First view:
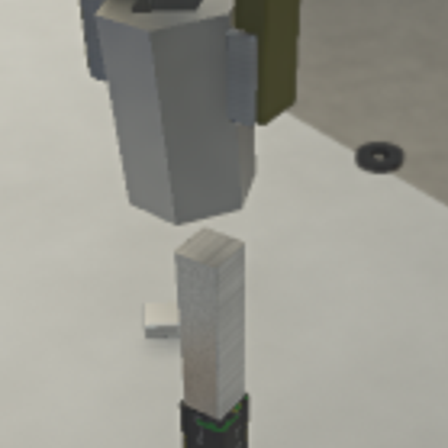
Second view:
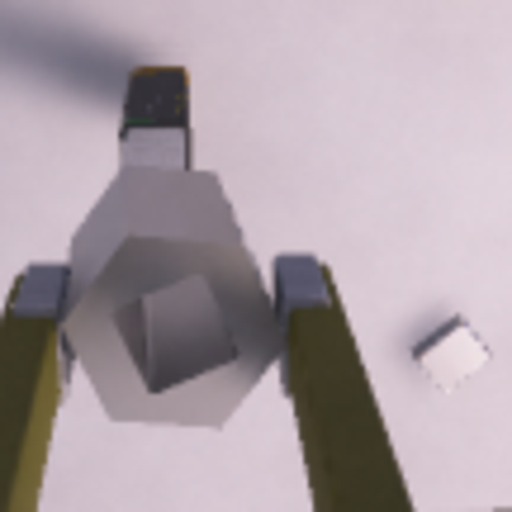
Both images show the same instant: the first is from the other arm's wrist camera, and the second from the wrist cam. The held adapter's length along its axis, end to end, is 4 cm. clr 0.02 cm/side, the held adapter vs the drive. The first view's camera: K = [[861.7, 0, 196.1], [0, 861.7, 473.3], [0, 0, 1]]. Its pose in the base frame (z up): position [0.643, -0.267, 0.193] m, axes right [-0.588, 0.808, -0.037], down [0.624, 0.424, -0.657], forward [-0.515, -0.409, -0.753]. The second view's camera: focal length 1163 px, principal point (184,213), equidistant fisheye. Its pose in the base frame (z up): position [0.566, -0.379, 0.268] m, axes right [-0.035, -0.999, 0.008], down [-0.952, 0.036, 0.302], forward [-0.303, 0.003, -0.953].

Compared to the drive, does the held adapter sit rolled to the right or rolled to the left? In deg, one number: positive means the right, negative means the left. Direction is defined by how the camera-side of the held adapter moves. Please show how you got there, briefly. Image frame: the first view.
Across its leading end, its midline runs from (138,186) to (249,191)
Matched to the drive, that would run from (148,175) to (240,203)
So it's rolled about 22° to the right
Answer: 22
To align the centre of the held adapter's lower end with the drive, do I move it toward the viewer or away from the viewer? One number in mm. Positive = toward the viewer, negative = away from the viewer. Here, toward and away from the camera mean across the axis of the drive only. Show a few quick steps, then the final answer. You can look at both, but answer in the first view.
The first view: leading end at (193,189), drive at (209,247)
The second view: leading end at (162,244), drive at (151,229)
Let g be the gap along the axis, d the offset away from the first view's camera, and s the offset to the right in the first view
s ≈ -3.3 mm
In the first view it looks 12.7 mm out along the axis: 0.83 g + 0.56 d + 0.01 s = 12.7
In the second view it looks 1.9 mm across the axis (right is positive): 0.68 d - 0.73 s = 1.9
Solving: g = 15.8 mm, d = -0.7 mm
Answer: -0.7
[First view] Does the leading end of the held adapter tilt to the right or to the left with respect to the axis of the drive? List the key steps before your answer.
Leading end at (193,189)
30 mm back along its center line: (177,52)
If it were straight, that would be at (187,52)
The difference has a component of 9.8 px to the left
At about 5.04 px/mm, that's 9.8 / 5.04 = 1.9 mm
Its back end leans asin(1.9 / 30) = 4° that way, so its leading end points to the right
Answer: Right
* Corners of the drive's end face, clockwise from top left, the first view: (172,251), (203,226), (246,242), (216,269)
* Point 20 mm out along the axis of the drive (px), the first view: (207,169)
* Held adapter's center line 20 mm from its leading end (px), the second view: (168,284)
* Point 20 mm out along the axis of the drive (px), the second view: (149,268)
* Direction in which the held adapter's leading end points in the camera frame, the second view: [-0.06, -0.26, 0.96]
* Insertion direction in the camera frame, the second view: [-0.01, -0.30, 0.95]
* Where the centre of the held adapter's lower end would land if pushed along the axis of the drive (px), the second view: (163,215)
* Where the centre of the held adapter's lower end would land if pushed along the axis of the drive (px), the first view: (196,249)
